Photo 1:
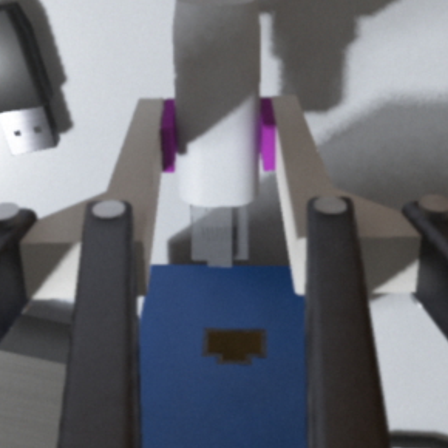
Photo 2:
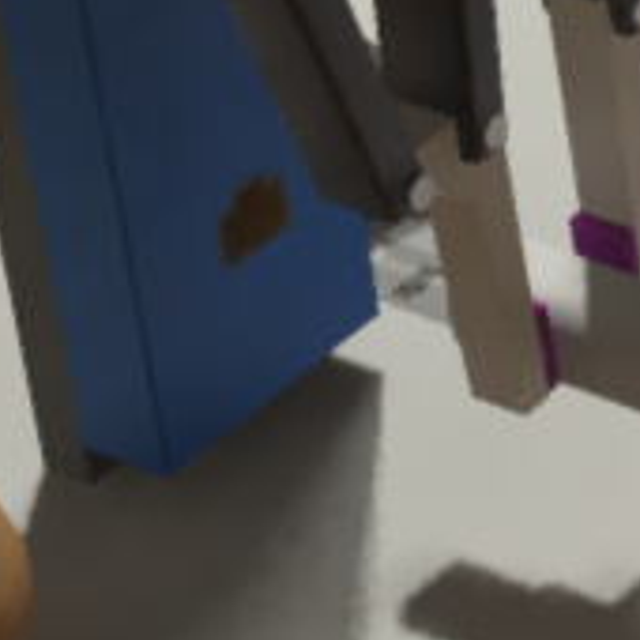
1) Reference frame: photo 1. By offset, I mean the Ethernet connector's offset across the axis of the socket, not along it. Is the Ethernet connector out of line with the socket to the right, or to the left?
left

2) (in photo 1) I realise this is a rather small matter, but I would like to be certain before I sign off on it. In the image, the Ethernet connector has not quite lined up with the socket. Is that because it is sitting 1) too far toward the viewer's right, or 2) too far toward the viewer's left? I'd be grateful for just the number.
2
